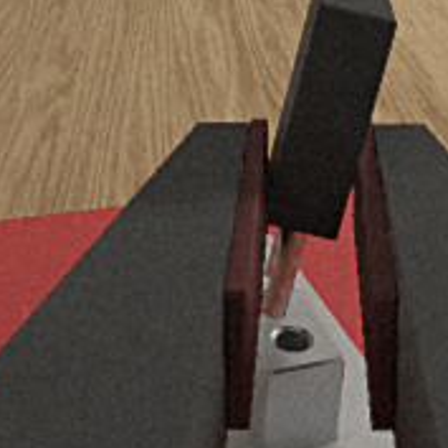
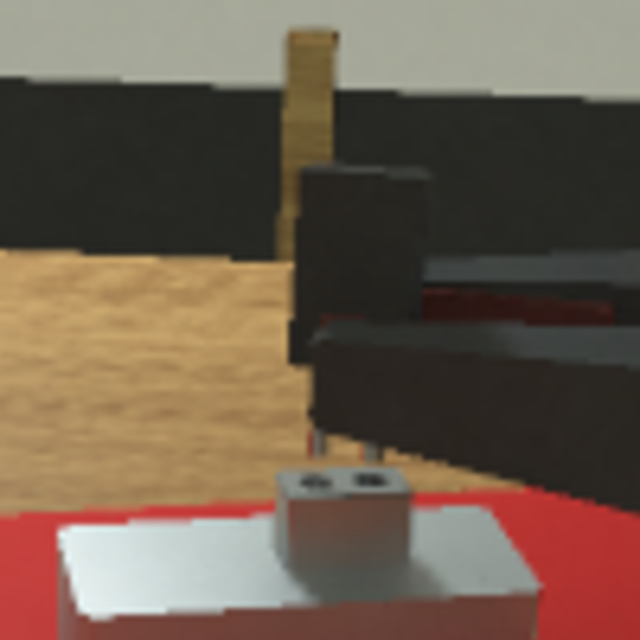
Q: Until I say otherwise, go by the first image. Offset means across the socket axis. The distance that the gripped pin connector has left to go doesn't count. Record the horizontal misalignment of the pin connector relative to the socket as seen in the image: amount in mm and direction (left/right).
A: 1.0 mm left

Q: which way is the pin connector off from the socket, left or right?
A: left

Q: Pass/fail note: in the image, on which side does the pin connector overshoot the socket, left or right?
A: Left

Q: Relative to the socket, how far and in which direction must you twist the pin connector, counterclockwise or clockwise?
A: Twist it 24° counterclockwise.

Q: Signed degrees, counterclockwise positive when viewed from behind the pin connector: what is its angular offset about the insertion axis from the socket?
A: -24

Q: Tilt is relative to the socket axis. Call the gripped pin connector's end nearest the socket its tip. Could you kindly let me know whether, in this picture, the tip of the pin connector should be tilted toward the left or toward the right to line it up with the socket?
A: The tip should be tilted toward the right.

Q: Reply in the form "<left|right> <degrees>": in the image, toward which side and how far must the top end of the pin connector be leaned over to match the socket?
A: left 9

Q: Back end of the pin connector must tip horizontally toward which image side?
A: Left
